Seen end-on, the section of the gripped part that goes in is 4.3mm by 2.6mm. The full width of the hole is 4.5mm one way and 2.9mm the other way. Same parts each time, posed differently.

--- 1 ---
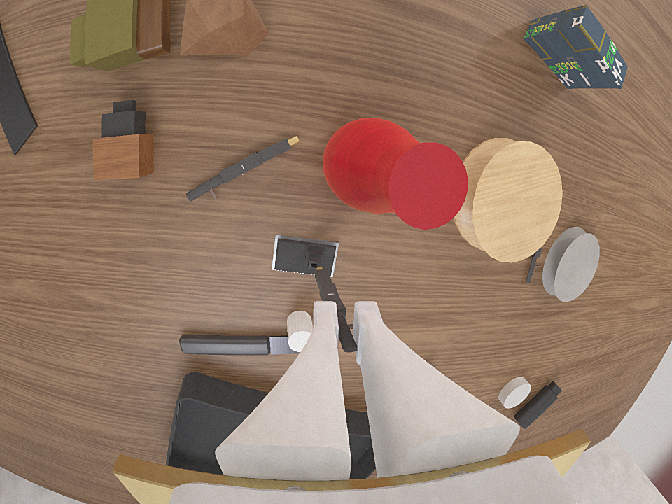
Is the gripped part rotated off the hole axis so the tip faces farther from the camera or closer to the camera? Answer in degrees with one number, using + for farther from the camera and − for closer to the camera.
-2
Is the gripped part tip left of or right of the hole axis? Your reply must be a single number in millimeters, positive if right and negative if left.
+3
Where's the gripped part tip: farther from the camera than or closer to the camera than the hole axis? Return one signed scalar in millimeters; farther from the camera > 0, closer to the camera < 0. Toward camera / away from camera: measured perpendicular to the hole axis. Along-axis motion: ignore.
+1
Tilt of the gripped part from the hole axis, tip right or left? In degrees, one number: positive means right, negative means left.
-7

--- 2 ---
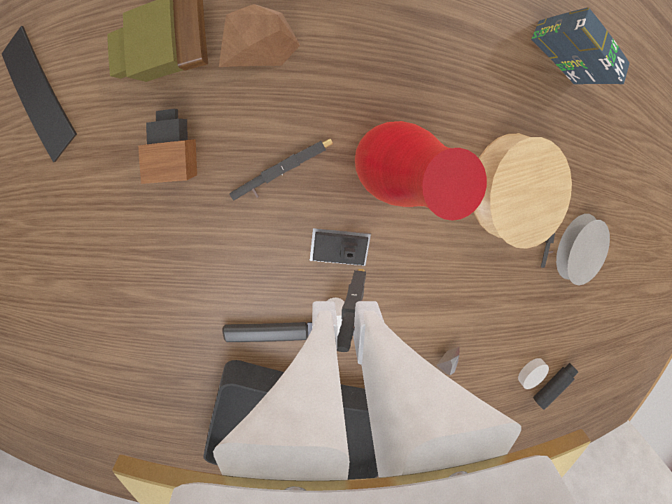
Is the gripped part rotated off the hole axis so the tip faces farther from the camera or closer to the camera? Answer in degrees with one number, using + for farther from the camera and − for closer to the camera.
+4
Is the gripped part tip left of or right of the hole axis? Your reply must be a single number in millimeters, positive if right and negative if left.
+4
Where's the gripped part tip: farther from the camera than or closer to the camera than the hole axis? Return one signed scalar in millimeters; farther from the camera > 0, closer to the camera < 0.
+2
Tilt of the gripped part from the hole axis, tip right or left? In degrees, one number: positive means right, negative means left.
+12
